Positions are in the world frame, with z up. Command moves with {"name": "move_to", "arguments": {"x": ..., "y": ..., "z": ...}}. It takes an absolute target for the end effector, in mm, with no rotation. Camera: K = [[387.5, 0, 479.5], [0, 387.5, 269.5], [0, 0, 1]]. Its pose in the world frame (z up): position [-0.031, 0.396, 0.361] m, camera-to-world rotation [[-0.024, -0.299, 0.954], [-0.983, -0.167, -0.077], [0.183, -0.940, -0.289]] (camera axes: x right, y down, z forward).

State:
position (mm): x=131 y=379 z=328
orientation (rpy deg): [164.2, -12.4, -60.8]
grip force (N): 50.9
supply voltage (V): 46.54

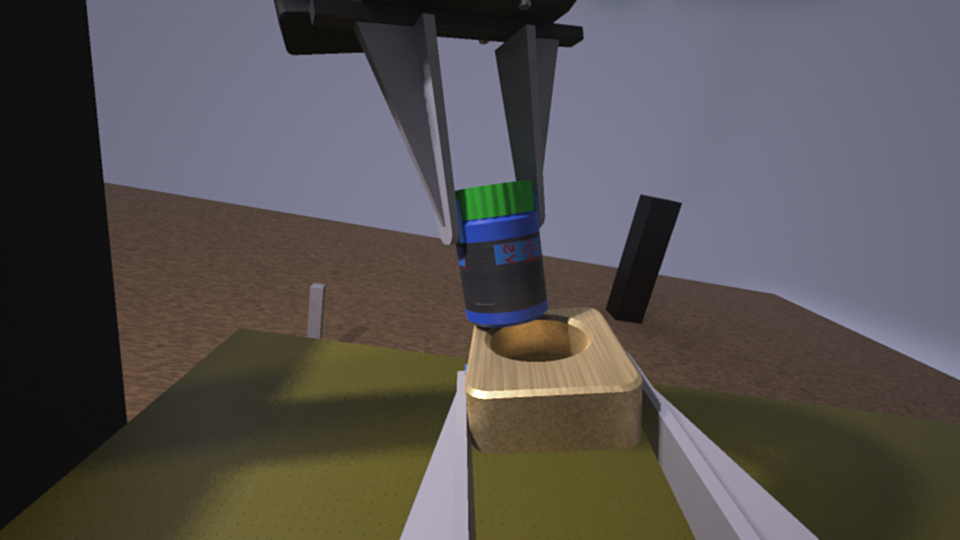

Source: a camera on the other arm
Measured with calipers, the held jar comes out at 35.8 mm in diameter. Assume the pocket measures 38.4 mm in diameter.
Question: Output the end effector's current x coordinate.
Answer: 131
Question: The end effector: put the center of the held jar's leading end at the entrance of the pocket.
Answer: {"name": "move_to", "arguments": {"x": 113, "y": 369, "z": 329}}
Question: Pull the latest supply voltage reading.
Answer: 46.54 V
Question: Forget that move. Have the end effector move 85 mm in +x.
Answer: {"name": "move_to", "arguments": {"x": 216, "y": 379, "z": 328}}
